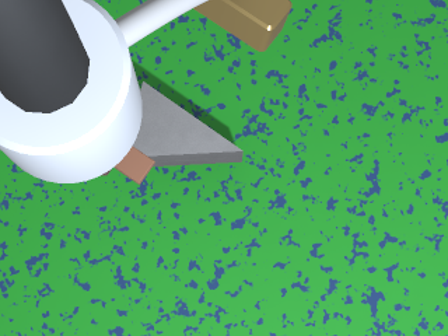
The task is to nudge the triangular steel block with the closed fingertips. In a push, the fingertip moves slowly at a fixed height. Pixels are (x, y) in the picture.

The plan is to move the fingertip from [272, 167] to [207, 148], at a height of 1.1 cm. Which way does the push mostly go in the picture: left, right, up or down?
left

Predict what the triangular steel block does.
It slides along with almost no turn.
